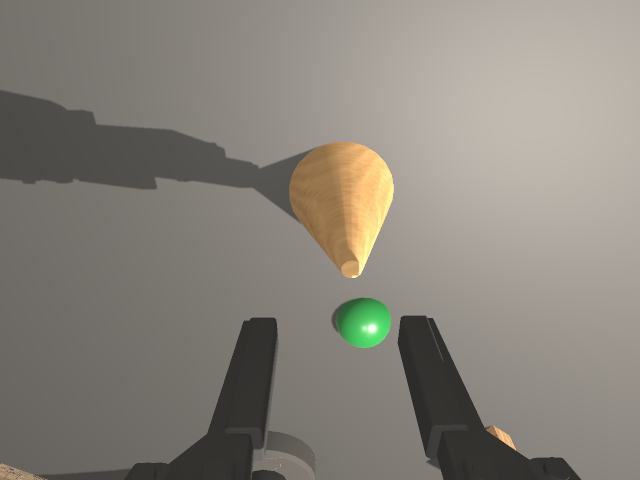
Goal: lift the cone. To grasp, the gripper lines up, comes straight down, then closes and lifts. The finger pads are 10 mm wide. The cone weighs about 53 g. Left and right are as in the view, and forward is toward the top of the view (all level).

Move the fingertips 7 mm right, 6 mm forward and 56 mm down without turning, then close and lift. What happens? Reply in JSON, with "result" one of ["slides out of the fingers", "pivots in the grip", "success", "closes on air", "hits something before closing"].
{"result": "success"}

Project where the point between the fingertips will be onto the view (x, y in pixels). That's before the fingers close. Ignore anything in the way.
(347, 233)
